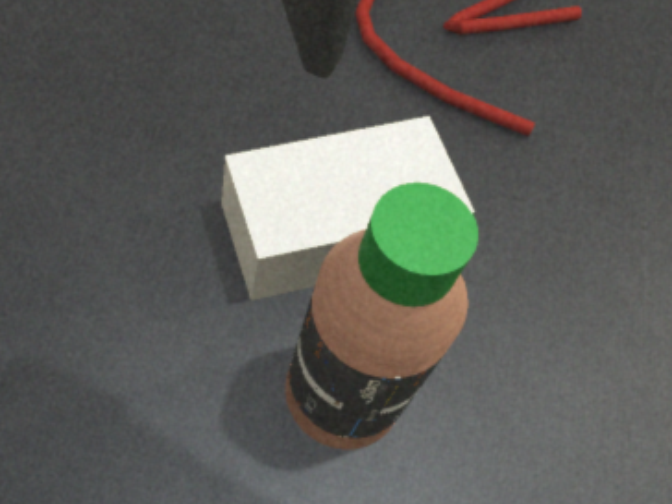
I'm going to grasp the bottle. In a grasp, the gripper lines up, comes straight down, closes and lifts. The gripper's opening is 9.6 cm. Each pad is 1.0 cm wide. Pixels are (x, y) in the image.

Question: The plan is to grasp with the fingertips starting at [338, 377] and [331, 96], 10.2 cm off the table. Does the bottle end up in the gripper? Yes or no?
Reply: No
